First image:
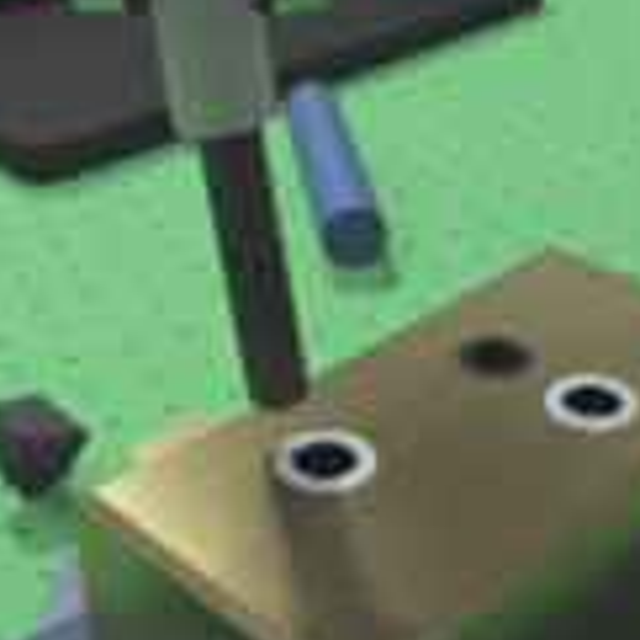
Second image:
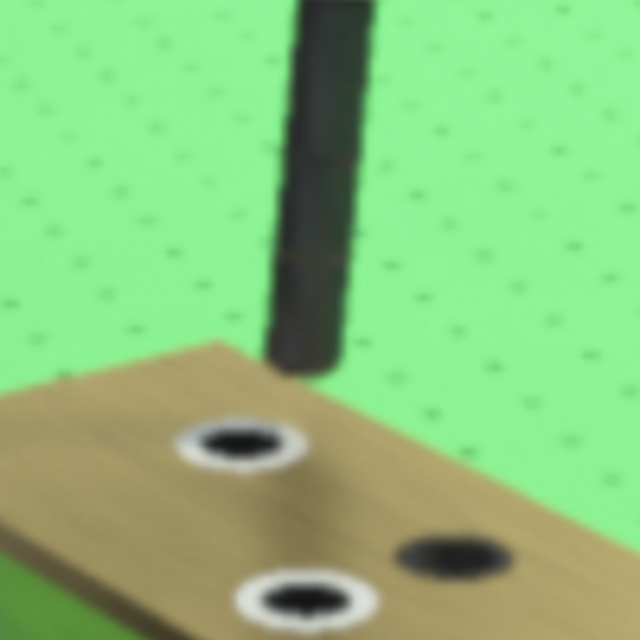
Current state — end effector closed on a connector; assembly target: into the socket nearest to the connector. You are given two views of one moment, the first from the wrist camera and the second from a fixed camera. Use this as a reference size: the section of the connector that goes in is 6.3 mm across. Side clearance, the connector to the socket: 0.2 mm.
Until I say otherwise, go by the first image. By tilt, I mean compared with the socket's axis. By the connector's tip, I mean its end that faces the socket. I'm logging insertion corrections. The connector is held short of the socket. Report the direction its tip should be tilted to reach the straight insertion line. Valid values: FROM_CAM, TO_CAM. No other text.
FROM_CAM
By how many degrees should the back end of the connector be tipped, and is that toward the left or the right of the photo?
9°, toward the right.
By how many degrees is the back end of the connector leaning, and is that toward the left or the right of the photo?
9°, toward the left.
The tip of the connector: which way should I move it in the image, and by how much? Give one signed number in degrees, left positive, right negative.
9°
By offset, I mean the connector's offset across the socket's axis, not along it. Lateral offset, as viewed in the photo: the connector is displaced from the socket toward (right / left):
Left
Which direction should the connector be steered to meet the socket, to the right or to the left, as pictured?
It should be steered to the right.
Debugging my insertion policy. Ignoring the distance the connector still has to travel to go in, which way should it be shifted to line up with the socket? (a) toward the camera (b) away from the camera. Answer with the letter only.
a
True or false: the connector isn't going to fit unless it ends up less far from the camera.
True
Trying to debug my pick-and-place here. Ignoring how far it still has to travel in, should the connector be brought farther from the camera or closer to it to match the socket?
Closer
